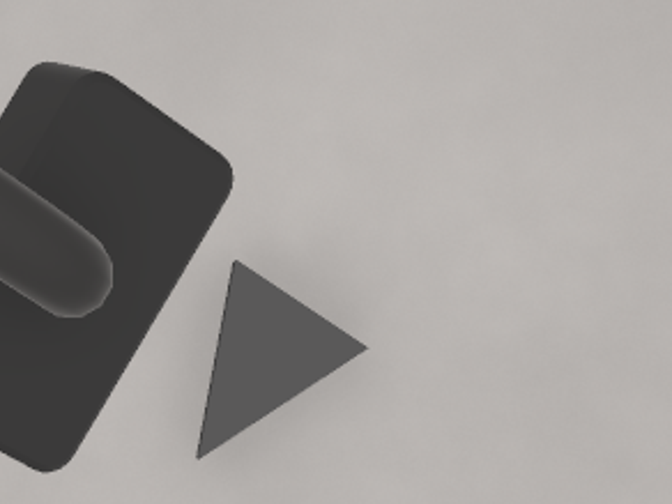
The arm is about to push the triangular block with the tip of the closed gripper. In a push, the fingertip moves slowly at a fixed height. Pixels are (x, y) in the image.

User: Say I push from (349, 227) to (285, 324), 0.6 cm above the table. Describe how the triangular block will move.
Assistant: It slides along with almost no turn.
